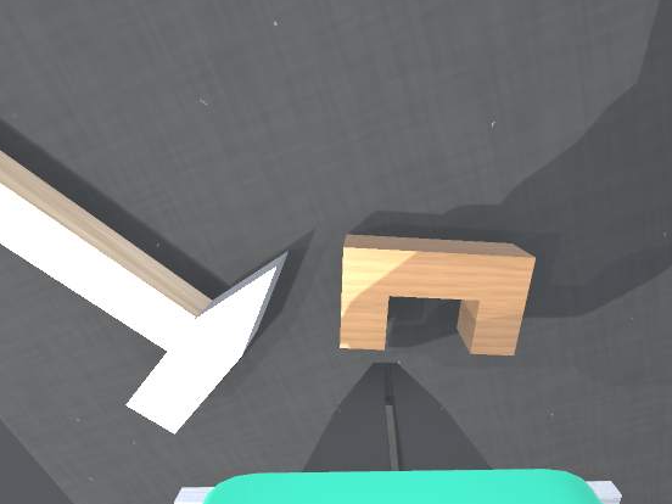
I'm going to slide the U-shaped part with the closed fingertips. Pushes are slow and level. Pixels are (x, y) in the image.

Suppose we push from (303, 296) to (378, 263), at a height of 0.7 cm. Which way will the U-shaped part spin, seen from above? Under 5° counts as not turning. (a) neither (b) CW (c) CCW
b
